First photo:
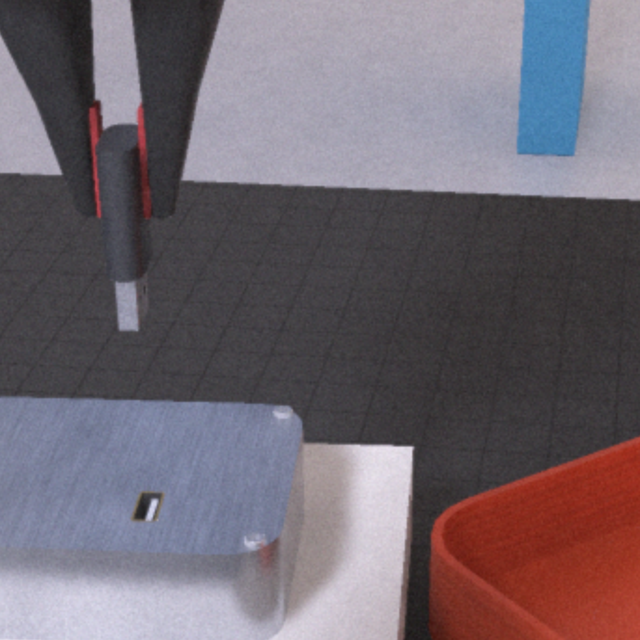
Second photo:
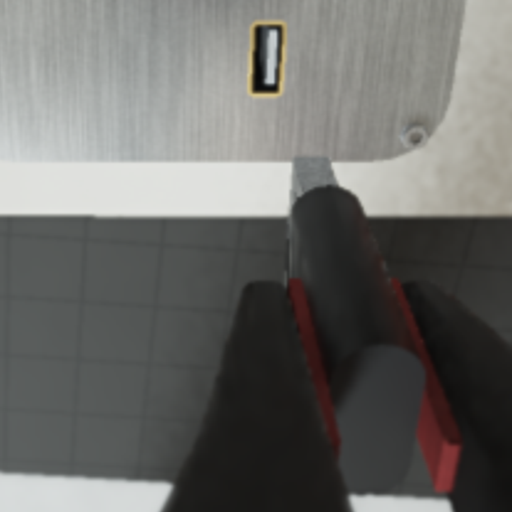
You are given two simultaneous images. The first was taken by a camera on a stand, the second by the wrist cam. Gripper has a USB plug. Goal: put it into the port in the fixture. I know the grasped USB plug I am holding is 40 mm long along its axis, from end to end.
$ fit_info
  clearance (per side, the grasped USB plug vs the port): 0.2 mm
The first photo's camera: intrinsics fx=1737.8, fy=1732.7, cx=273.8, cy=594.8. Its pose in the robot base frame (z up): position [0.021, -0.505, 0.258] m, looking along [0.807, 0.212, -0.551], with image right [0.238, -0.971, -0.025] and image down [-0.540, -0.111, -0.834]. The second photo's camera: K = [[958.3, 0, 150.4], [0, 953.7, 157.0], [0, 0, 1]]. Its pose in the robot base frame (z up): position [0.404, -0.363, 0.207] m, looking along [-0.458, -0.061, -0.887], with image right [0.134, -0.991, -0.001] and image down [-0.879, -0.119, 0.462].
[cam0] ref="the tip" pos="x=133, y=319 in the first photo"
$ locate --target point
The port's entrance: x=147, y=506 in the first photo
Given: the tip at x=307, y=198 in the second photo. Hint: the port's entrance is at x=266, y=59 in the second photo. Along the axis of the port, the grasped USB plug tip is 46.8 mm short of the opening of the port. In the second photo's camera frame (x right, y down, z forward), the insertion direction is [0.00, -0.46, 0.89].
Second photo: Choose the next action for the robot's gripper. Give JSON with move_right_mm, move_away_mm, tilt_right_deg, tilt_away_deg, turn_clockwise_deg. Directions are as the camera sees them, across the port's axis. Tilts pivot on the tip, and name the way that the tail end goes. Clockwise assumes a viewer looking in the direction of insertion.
{"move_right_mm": 0.0, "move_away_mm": 0.0, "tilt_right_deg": 0, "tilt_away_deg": 0, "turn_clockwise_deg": 0}
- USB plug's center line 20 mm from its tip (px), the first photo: x=126, y=231
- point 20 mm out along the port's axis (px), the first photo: x=142, y=429
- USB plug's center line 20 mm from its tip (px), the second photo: x=333, y=291
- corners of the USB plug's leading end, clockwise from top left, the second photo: x=292, y=155, x=329, y=155, x=321, y=238, x=285, y=238
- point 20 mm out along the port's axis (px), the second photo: x=281, y=108
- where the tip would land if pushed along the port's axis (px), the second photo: x=267, y=59
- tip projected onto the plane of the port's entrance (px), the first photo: x=148, y=506
